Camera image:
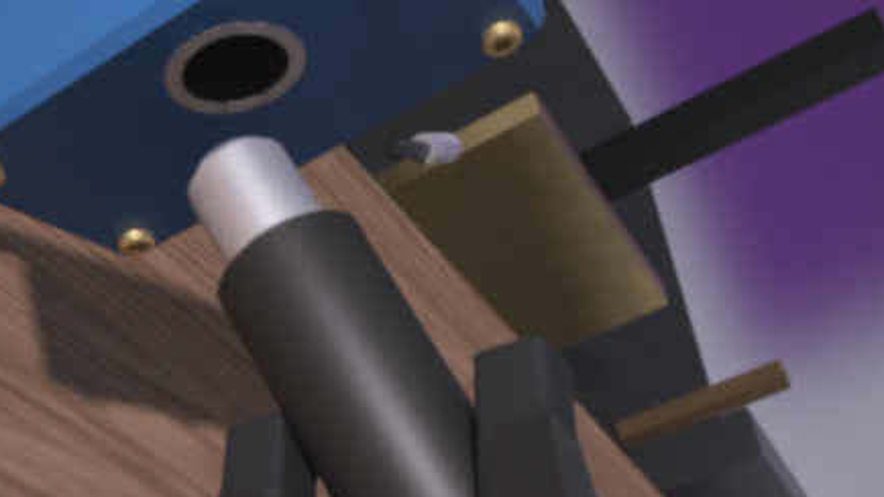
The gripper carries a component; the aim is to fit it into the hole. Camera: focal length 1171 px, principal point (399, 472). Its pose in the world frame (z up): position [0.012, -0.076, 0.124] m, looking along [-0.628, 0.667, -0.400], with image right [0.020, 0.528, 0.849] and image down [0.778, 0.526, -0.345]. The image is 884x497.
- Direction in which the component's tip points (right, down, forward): [-0.49, -0.82, 0.29]
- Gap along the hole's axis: 10.2 mm

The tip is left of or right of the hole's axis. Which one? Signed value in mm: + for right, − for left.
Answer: -3.2

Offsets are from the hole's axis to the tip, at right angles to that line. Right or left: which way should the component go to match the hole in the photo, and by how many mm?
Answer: Right, 3.2 mm
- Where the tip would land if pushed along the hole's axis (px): (209, 85)
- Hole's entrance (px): (235, 70)

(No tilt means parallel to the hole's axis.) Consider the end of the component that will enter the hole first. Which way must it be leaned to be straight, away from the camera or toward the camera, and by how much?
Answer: Toward the camera, 4°

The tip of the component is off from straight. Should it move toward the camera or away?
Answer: toward

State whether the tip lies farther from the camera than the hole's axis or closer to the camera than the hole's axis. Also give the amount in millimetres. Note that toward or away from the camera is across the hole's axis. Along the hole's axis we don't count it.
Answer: Farther, 1.7 mm

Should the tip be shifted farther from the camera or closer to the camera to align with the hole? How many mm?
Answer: Closer, 1.7 mm

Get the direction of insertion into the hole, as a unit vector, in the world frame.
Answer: [-0.89, -0.46, 0.00]
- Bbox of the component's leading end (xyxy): [196, 137, 264, 191]
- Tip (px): (230, 165)
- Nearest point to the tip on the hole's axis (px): (256, 150)

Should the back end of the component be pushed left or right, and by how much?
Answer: Left, 14°

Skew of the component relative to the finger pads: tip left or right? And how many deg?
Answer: Left, 21°

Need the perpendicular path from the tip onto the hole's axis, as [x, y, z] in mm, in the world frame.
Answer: [0.0, 0.0, 3.6]
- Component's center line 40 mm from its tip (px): (411, 467)
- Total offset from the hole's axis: 3.6 mm
